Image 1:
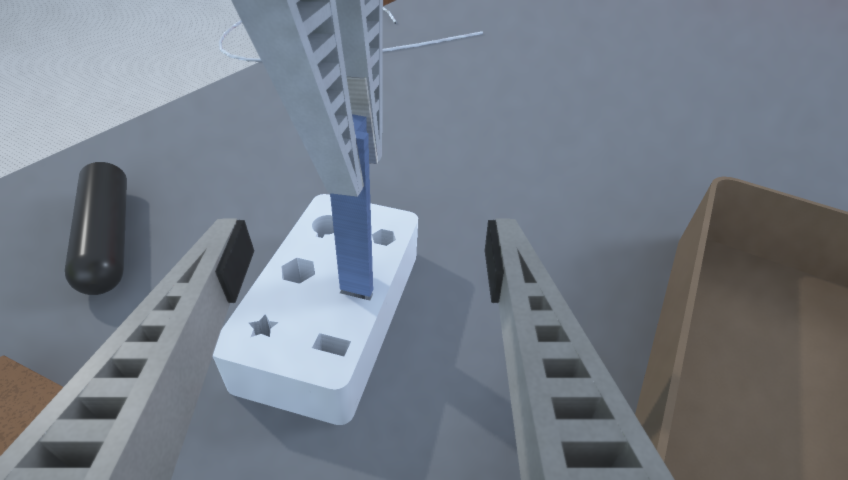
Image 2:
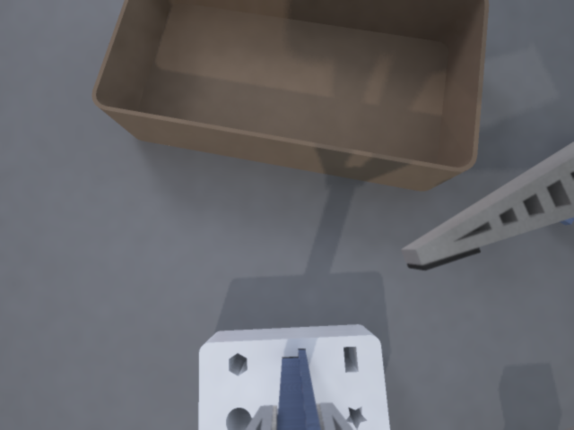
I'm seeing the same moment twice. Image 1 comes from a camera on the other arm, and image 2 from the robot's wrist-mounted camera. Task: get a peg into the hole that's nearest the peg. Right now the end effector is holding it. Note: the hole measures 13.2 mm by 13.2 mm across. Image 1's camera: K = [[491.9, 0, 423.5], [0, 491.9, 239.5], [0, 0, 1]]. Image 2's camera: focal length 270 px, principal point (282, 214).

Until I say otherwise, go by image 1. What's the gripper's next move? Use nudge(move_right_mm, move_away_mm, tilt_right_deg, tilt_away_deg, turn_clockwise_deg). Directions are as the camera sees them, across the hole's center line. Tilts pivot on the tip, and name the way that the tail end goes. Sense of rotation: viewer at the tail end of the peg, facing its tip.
nudge(-0.1, 0.0, 0, 0, 0)
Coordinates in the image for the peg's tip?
(360, 281)
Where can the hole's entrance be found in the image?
(360, 285)
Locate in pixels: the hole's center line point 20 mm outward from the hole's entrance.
(358, 250)
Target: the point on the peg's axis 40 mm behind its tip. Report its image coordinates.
(356, 206)
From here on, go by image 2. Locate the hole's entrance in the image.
(294, 361)
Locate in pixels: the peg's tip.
(294, 363)
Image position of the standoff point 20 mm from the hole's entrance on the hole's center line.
(295, 377)
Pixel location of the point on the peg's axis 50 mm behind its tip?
(297, 415)
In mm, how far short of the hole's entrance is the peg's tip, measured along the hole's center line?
2.1 mm
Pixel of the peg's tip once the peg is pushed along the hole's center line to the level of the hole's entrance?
(294, 361)
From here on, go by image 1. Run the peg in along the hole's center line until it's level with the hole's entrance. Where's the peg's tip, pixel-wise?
(360, 285)
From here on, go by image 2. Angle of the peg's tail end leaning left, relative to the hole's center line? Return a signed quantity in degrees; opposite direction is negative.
0
